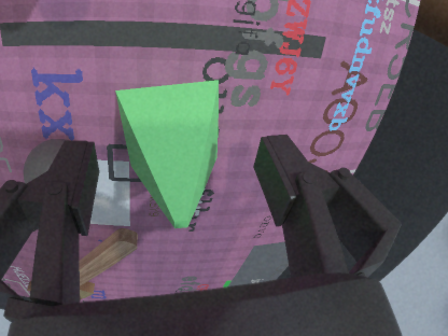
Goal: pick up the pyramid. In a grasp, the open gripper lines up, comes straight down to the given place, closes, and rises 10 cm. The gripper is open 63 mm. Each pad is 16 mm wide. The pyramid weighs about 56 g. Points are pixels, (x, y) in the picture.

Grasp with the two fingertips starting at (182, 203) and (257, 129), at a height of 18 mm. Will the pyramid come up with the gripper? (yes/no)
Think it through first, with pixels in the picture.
Way in: clear.
The fingers overlap it by 10 mm from their tips.
They meet a corner or a slope.
That's too steep for friction to hold.
Answer: no
